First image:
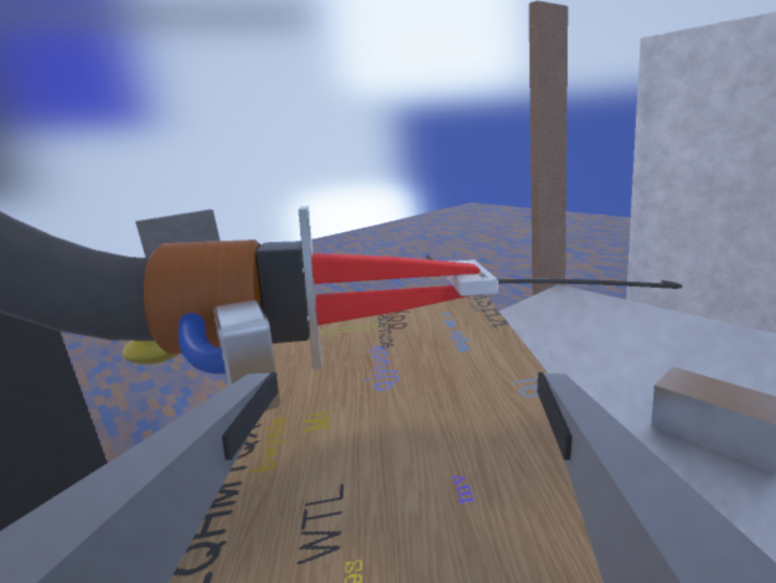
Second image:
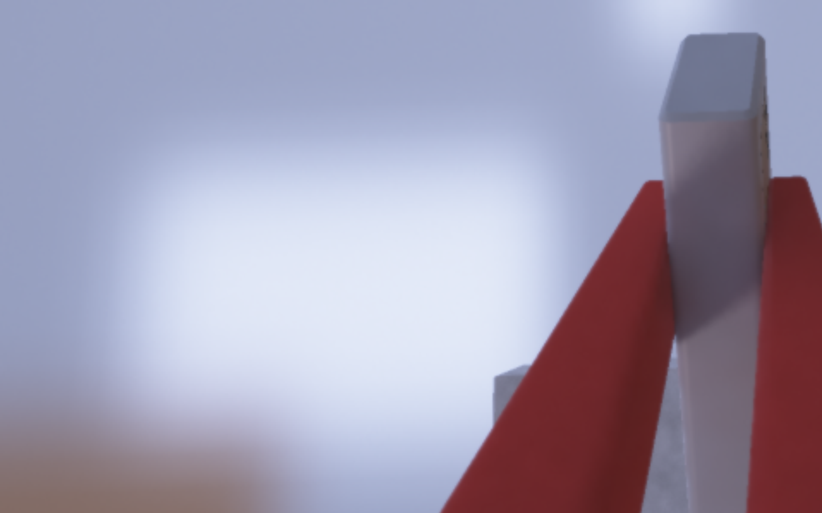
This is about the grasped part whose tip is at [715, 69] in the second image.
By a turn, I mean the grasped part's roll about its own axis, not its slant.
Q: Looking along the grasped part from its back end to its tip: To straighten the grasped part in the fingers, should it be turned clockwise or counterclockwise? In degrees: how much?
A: 0 degrees
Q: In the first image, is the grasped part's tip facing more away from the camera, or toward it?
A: toward
